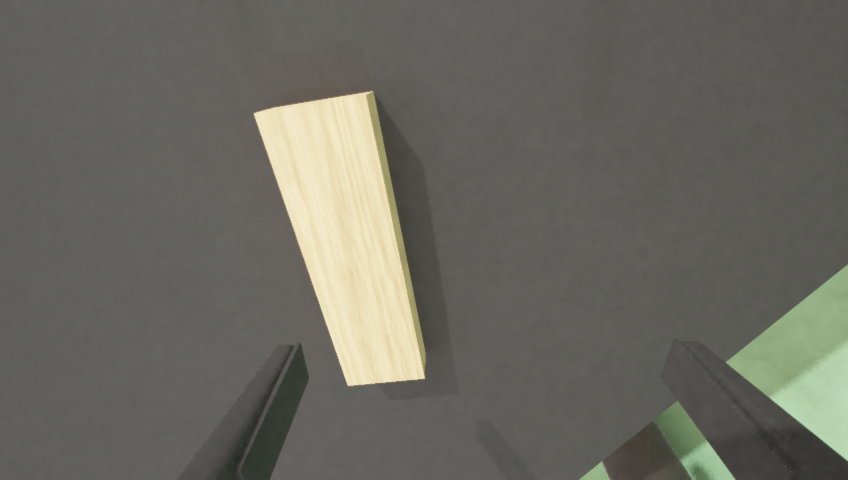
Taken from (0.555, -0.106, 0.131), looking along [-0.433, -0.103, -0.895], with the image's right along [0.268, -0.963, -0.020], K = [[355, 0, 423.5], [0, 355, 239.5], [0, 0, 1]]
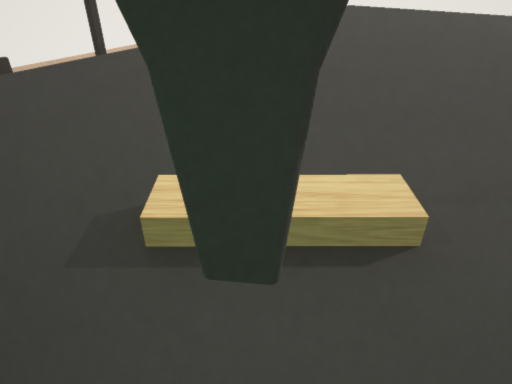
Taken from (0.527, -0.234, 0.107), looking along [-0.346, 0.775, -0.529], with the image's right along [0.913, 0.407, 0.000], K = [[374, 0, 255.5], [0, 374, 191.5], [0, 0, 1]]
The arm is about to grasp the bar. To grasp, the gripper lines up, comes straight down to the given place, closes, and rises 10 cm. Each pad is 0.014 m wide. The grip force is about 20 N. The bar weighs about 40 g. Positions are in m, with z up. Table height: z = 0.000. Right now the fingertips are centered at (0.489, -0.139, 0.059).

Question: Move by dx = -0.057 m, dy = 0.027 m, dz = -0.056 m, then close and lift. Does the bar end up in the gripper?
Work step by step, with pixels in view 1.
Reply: Open fingertips: (272, 345) and (477, 343)
Their height above the table: 0.003 m
Way in: clear.
The fingers overlap it by 0.013 m from their tips.
Width at the pads: 0.036 m
Once gripped, the pads press on it head-on.
Weight: about 40 g
Center of mass: (358, 260), 0.049 m horizontally from the middle of where it's gripped
The pads can hold that.
Answer: Yes.

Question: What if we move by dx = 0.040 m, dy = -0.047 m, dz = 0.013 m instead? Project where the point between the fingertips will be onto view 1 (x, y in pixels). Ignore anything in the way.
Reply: (776, 315)

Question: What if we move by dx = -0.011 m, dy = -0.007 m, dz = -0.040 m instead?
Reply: (477, 305)
